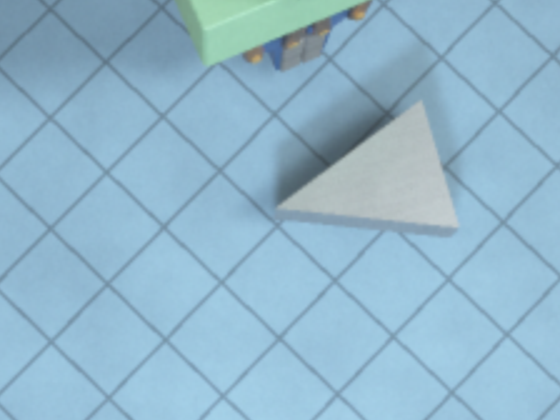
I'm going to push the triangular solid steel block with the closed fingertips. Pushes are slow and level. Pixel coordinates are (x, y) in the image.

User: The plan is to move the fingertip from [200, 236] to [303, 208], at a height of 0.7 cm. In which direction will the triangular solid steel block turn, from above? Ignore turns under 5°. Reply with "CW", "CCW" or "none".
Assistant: none
